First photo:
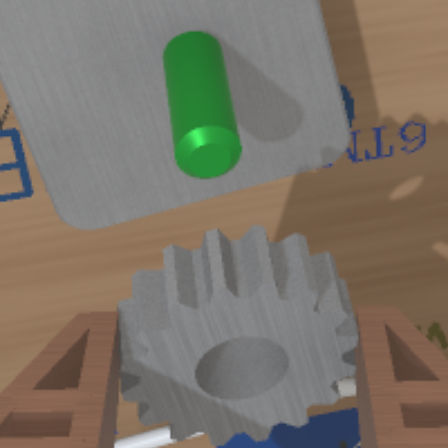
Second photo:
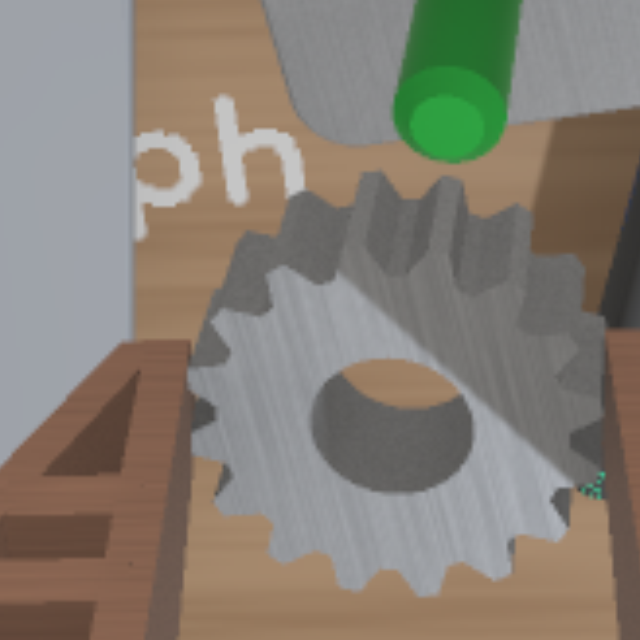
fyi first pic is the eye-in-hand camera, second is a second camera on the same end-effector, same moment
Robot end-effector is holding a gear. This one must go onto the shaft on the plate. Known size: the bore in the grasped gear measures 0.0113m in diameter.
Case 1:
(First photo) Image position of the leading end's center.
(233, 309)
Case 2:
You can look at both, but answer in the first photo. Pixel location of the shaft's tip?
(209, 160)
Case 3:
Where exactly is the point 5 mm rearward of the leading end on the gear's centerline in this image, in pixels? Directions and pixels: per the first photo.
(237, 341)
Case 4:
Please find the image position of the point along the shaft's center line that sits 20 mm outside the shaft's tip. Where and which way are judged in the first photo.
(225, 259)
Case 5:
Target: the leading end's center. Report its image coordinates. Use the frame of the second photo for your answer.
(407, 343)
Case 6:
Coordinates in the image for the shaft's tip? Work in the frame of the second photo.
(447, 127)
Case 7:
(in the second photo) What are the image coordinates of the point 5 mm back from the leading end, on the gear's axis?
(399, 388)
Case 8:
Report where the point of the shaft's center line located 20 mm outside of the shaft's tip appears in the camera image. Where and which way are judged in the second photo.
(420, 280)
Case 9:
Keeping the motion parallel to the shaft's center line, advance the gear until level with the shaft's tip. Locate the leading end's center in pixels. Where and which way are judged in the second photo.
(446, 120)
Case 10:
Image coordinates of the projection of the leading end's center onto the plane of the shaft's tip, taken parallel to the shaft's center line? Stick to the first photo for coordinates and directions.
(209, 164)
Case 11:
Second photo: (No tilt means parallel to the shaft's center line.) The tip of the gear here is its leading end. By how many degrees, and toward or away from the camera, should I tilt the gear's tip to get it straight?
3 degrees, toward the camera.
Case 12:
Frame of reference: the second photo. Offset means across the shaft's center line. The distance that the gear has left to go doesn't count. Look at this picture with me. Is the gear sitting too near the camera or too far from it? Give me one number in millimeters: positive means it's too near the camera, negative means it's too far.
+0.7 mm
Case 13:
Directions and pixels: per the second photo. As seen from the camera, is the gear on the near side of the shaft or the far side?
near
